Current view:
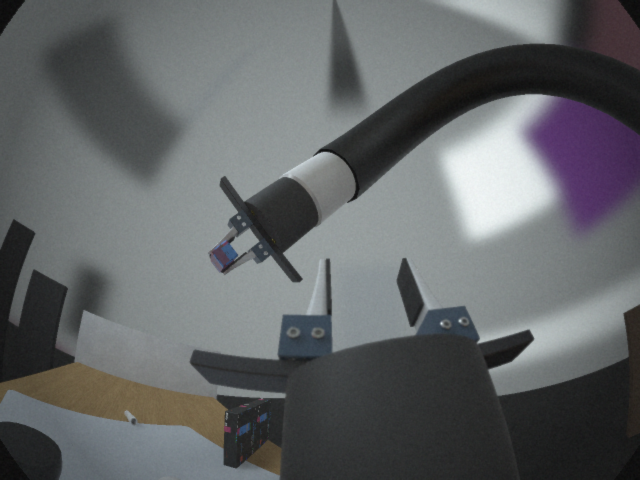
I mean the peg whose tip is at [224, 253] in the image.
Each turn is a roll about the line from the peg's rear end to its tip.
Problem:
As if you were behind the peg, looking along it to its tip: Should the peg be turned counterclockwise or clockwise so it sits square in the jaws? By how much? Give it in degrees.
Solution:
0°
